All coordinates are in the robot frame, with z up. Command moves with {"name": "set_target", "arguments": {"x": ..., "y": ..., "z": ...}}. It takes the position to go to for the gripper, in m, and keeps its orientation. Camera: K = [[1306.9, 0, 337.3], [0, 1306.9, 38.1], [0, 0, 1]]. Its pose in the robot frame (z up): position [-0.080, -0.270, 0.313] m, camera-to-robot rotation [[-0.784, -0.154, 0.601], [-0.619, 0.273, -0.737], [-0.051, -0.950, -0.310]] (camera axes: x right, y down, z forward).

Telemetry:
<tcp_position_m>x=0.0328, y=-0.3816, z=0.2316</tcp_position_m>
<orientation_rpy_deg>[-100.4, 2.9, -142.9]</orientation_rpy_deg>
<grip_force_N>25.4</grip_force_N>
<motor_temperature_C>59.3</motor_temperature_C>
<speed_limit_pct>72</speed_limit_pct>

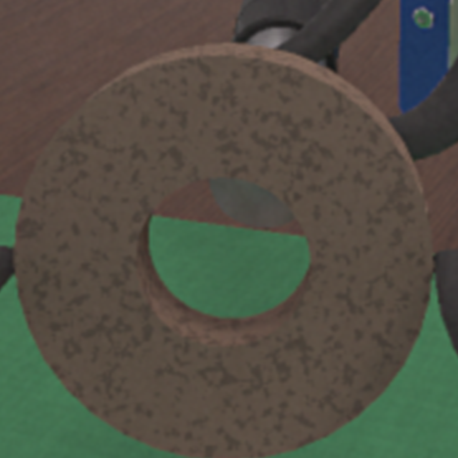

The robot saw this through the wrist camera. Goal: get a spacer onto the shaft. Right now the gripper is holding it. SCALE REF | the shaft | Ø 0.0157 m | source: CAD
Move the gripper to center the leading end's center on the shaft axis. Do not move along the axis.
{"name": "set_target", "arguments": {"x": 0.0293, "y": -0.3840, "z": 0.2367}}

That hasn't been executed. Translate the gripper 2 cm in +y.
{"name": "set_target", "arguments": {"x": 0.0328, "y": -0.3616, "z": 0.2316}}
